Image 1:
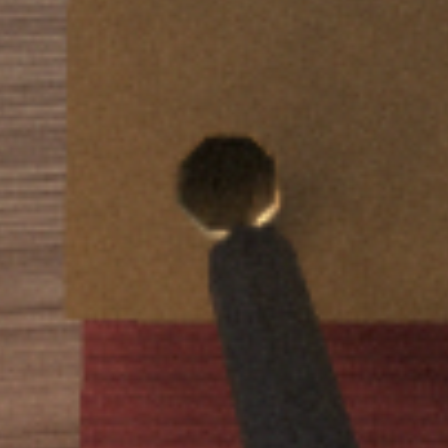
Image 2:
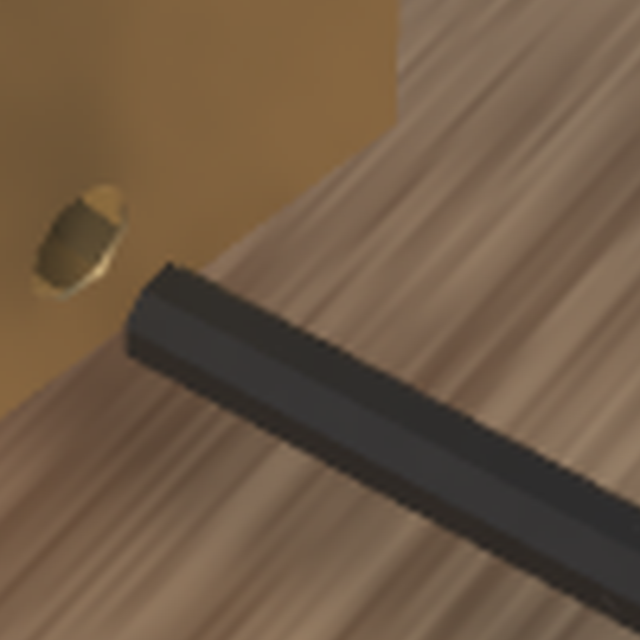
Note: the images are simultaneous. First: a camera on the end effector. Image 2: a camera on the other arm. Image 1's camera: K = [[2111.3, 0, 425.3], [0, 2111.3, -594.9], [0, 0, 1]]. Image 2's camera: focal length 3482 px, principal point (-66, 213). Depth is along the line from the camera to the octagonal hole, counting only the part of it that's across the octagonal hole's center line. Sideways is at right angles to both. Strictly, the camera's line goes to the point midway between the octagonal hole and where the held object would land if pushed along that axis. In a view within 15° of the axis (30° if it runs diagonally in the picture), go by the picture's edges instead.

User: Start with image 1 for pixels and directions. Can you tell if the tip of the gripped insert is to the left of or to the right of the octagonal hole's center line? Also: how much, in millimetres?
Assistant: Right, 3.7 mm
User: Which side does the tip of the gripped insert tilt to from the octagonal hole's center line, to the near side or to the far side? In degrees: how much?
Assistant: 0°
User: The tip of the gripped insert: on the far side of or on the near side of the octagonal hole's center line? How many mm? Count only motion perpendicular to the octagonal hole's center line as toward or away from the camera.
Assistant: Far side, 5.3 mm
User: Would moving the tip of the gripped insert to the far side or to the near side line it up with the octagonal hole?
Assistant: Near side
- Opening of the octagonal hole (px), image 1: (228, 184)
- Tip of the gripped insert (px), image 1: (251, 265)
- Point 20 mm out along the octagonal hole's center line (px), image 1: (210, 263)
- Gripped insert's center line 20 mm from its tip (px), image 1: (277, 363)
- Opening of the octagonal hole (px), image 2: (81, 243)
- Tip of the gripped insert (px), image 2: (153, 309)
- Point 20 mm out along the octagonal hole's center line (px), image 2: (263, 376)
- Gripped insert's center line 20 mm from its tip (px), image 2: (364, 422)
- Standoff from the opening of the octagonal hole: 5.2 mm
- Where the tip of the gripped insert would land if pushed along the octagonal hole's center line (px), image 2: (107, 276)
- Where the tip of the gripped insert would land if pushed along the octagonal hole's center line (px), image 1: (254, 245)
